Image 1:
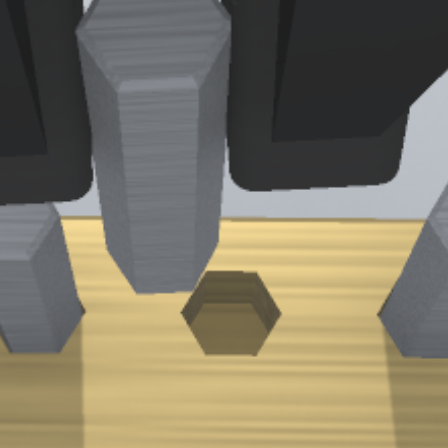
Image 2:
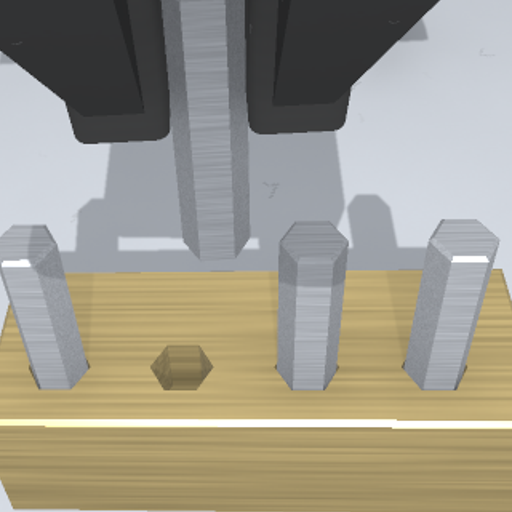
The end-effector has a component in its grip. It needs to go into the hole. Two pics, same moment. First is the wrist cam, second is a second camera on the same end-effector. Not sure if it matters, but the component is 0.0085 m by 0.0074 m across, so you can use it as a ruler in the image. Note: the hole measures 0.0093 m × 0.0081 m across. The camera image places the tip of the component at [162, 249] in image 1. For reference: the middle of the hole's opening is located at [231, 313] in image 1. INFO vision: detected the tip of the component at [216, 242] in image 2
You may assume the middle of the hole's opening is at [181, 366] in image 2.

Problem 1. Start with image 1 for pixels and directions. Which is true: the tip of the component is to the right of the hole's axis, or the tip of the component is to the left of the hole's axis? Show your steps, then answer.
Tip at [162, 249], hole at [231, 313]
Gap along the axis ≈ 23.6 mm
Pushed straight in, it lands at [165, 333]
Its miss has a component of 64.7 px to the left
Scale that way ≈ 10.83 px/mm
Offset = 64.7 / 10.83 = 6.0 mm
Answer: left
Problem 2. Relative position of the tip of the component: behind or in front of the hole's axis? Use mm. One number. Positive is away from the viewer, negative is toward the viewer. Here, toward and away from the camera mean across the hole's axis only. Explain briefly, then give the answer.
Image 1: tip at [162, 249], hole at [231, 313]
Image 2: tip at [216, 242], hole at [181, 366]
Let g be the gap along the axis, d the offset away from image 1's camera, and s the offset to the right in image 1
s ≈ -6.0 mm
In image 1 it looks 4.2 mm out along the axis: 0.29 g + 0.96 d + 0.07 s = 4.2
In image 2 it looks 15.0 mm out along the axis: 0.6 g - 0.79 d + 0.15 s = 15.0
Solving: g = 23.5 mm, d = -2.3 mm
Answer: -2.3
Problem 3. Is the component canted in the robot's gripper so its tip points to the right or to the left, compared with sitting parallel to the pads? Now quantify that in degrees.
0°
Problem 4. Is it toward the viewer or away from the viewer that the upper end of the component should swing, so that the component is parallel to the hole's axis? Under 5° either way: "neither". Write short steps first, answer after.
If it were straight, the component would be seen about 19° from end-on
It's seen about 19° from end-on
Its upper end leans 19 - 19 = 0°
Answer: neither
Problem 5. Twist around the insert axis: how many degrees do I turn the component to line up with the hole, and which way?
4°, clockwise
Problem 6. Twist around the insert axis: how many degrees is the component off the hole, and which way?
4°, counterclockwise
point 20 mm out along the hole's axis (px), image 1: [239, 240]
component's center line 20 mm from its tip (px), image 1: [158, 145]
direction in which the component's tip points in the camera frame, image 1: [0.02, 0.24, 0.97]
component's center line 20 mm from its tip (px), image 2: [209, 113]
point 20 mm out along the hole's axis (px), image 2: [170, 273]
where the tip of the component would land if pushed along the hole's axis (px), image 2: [223, 355]
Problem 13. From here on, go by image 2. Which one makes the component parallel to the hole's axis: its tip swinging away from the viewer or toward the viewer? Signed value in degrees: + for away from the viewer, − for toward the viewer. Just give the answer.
0
